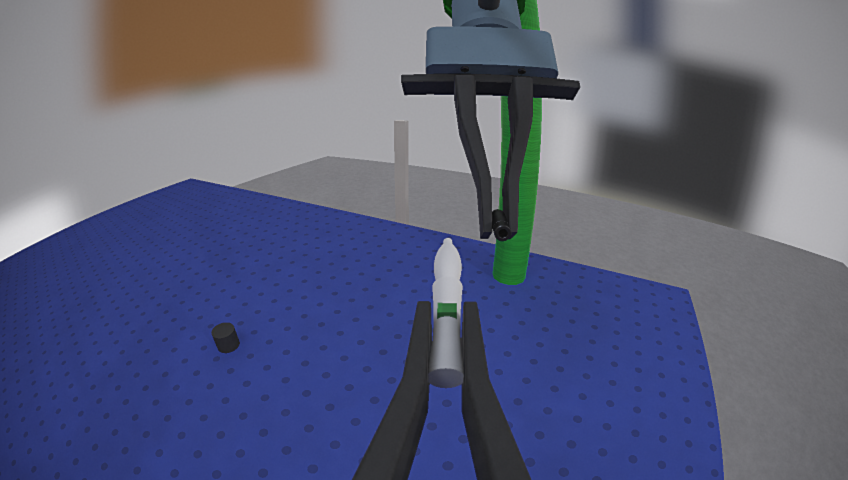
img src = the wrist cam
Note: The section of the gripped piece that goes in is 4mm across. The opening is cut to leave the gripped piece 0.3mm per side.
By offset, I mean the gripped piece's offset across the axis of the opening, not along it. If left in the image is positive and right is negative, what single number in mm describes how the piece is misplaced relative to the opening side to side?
+26.2 mm
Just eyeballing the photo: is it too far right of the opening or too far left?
It's too far left.
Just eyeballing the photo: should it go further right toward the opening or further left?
It should go further right.
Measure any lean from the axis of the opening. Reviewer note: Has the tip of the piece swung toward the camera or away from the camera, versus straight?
The tip has swung 10.3° toward the camera.
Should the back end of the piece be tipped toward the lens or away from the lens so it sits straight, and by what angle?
Toward the lens, 10.3°
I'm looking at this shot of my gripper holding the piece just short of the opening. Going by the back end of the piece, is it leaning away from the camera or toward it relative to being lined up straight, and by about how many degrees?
Away from the camera, 10.3°
